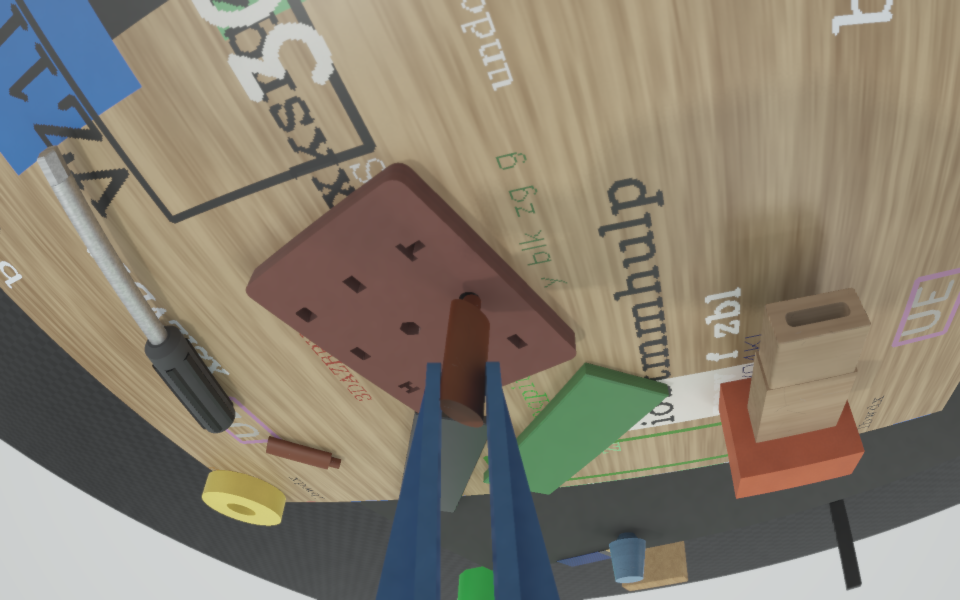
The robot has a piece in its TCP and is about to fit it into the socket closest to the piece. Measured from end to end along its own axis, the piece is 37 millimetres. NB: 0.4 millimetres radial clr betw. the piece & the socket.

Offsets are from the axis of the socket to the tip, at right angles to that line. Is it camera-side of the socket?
Yes.

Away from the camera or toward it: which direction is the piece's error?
Toward the camera.
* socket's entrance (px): (469, 298)
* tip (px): (472, 300)
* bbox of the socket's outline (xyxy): [459, 291, 479, 305]
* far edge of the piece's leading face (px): (471, 306)
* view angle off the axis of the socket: 47 deg
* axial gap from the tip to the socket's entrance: 0.1 cm
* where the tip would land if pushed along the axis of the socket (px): (472, 297)
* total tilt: 1 deg
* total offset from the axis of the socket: 0.1 cm
